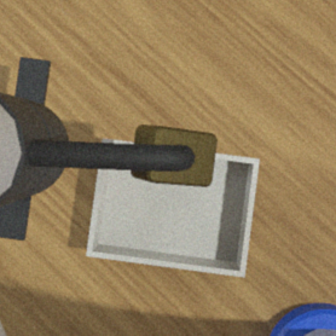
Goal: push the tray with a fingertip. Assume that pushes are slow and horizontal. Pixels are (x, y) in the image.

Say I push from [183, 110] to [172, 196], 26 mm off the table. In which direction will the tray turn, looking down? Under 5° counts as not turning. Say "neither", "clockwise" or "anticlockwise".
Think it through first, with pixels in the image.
In the image, it goes mostly down.
The center of mass is at [173, 204].
The push's line passes through the center of mass.
Pushing down, through the center of mass, slides it with almost no turn.
Answer: neither
